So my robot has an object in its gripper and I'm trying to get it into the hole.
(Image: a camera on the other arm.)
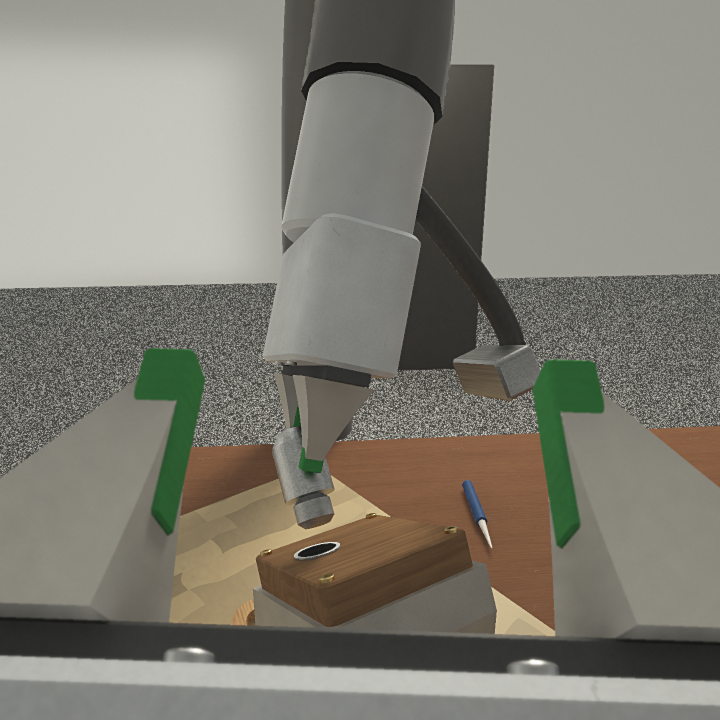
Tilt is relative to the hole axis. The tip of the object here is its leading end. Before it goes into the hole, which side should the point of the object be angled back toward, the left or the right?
It should be angled back toward the left.
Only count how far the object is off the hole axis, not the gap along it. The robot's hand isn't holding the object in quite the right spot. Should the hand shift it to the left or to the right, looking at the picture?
It should shift it to the left.
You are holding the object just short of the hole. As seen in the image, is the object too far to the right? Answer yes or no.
Yes
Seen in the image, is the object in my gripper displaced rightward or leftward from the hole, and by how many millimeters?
Rightward, 3 mm
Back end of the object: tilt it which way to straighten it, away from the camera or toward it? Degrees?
Toward the camera, 18°
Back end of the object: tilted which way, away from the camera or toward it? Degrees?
Away from the camera, 18°
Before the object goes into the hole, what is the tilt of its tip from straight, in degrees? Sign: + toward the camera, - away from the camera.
+18°
